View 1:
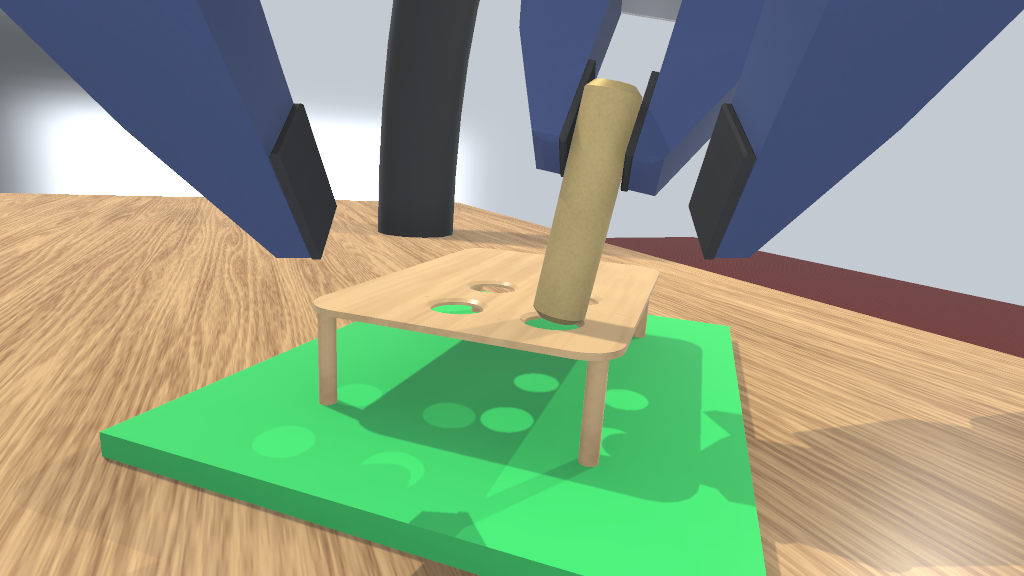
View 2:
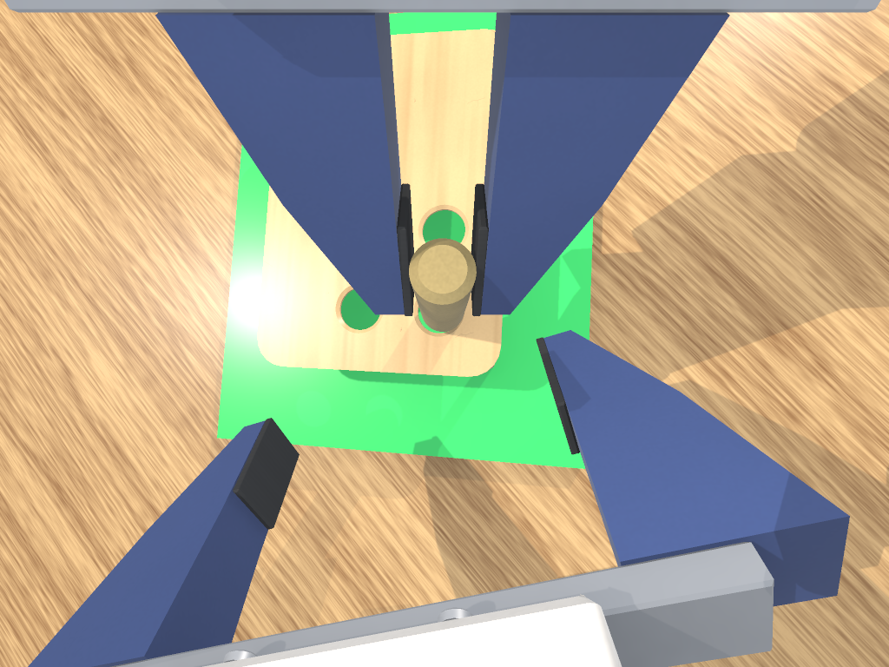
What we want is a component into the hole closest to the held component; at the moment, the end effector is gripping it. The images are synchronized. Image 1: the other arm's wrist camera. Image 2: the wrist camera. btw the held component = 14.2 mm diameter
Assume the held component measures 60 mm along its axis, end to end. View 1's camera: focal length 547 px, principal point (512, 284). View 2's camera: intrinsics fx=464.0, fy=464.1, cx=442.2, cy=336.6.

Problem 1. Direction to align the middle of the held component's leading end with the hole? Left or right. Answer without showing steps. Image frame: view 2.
Left

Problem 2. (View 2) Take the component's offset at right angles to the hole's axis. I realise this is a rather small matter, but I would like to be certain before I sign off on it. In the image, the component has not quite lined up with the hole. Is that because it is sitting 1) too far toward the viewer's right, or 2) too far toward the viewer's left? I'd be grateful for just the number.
1

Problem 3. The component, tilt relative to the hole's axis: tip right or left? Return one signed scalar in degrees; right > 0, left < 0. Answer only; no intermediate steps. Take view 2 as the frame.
-8.9

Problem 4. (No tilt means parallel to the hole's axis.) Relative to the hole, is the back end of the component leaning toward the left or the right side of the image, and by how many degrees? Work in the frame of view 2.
Toward the right side, 8.9 degrees
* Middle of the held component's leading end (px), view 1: (557, 317)
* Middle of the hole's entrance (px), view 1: (552, 320)
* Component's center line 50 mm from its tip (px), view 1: (604, 127)
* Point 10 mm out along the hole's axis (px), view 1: (554, 283)
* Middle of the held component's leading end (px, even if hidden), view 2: (442, 311)
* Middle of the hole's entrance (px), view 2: (438, 310)
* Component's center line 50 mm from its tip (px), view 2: (442, 279)
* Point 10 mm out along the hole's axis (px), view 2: (433, 306)
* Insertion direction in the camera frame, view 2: [0.15, 0.07, 0.99]
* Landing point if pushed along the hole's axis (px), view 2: (443, 311)
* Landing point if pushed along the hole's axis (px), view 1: (557, 321)

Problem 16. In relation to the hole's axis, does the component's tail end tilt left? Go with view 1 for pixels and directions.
No

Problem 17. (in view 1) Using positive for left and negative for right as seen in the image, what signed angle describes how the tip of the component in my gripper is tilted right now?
8.9°
